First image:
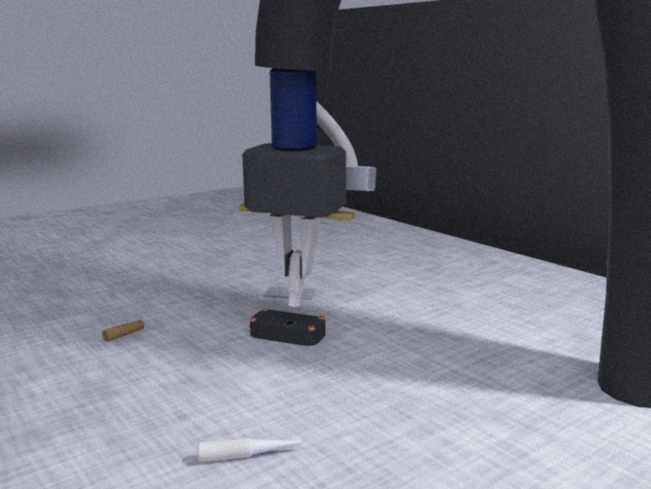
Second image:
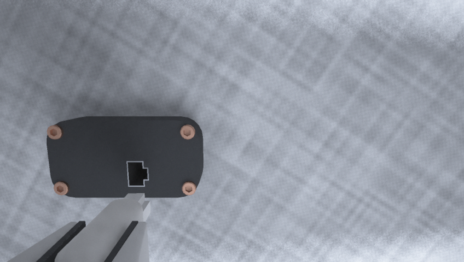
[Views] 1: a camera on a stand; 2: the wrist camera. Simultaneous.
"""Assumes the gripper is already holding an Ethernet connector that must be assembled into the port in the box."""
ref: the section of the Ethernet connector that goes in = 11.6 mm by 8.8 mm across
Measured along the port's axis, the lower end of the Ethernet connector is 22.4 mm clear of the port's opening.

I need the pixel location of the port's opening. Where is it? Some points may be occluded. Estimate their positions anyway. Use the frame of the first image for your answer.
[289, 322]
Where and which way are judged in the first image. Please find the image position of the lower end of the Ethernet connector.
[293, 305]
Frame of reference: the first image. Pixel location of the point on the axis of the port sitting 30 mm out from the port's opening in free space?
[288, 294]
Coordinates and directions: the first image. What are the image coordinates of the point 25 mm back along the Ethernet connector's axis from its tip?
[296, 280]
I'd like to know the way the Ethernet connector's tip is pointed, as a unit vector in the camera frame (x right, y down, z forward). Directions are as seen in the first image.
[-0.10, 0.97, 0.22]
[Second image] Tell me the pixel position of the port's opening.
[135, 174]
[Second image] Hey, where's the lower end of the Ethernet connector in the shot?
[136, 206]
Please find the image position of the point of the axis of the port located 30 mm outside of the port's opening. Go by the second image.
[108, 199]
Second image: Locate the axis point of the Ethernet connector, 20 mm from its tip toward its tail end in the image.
[121, 228]
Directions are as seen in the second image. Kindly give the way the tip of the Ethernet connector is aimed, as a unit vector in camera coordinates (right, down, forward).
[-0.08, -0.09, 0.99]
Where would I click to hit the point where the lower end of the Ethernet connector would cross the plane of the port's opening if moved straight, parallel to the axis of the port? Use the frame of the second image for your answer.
[152, 186]
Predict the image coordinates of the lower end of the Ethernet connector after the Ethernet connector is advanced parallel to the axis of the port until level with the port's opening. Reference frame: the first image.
[294, 326]
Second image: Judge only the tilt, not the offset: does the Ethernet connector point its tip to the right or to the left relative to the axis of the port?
left
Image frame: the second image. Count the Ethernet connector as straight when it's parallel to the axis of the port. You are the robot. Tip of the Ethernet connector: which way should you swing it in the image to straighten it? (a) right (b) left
a
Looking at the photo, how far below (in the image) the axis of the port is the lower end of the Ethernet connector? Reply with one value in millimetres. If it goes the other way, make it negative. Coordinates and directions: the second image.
+6.5
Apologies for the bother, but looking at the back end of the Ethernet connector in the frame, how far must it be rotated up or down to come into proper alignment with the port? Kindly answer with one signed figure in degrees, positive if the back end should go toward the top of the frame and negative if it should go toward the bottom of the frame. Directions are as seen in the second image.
-5°
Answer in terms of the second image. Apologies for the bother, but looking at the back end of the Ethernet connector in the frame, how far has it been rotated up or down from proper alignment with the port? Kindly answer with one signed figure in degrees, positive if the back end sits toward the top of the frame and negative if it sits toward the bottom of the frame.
+5°
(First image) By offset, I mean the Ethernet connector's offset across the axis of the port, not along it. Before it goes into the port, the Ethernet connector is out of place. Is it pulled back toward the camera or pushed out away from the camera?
Pulled back
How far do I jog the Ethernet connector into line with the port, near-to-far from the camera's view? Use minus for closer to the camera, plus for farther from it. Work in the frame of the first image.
+9.1 mm
